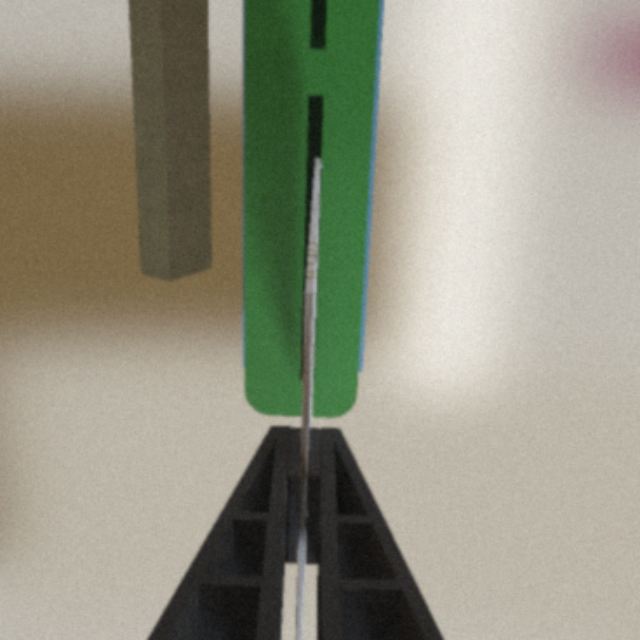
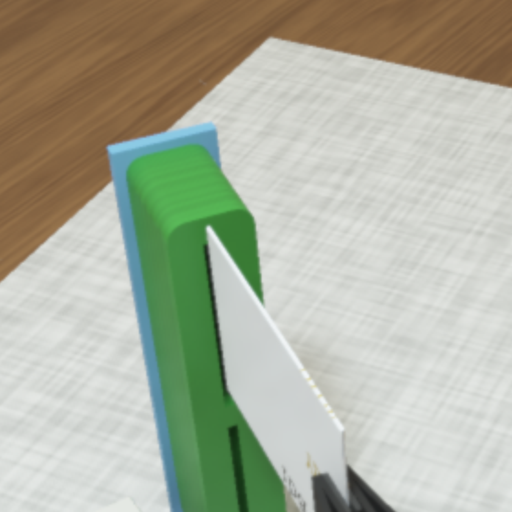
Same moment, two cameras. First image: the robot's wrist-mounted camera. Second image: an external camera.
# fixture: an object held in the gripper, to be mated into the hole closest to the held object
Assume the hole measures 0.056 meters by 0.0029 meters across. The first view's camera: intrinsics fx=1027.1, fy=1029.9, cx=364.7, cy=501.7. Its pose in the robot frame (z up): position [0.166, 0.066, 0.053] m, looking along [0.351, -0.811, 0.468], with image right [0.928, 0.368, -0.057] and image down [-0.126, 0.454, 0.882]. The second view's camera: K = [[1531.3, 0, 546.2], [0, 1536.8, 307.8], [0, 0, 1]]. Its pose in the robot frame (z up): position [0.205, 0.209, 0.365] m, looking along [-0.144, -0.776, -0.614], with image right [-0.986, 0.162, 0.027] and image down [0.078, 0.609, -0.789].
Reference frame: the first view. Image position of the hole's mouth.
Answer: (311, 247)

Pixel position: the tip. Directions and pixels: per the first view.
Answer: (313, 300)

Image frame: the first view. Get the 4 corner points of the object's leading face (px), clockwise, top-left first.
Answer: (315, 165), (320, 166), (311, 420), (307, 419)

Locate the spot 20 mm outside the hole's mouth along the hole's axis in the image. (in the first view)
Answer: (310, 275)

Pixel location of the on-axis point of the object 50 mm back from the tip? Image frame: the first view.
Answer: (308, 396)

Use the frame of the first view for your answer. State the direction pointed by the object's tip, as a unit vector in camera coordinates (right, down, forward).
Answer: [-0.03, -0.47, 0.88]

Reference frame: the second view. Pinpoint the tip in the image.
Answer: (218, 310)

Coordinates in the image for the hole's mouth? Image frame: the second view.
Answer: (219, 328)

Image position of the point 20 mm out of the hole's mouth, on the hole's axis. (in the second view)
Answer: (245, 370)

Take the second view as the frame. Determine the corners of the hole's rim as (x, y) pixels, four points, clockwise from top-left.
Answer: (203, 245), (213, 242), (234, 404), (225, 407)

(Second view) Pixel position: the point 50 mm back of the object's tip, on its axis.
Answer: (289, 423)

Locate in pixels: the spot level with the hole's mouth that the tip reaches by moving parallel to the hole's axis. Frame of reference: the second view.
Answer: (213, 301)

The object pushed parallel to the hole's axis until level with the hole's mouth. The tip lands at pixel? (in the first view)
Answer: (313, 293)

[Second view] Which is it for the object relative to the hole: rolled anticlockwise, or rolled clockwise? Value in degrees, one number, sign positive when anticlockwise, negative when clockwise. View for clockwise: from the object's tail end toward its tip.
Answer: 0

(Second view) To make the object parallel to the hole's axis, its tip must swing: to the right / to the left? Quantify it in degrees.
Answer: 0°

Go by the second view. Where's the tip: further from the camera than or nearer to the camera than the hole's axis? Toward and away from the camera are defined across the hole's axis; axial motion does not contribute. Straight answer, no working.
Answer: nearer

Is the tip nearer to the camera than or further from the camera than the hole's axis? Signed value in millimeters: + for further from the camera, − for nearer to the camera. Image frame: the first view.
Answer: 9.4
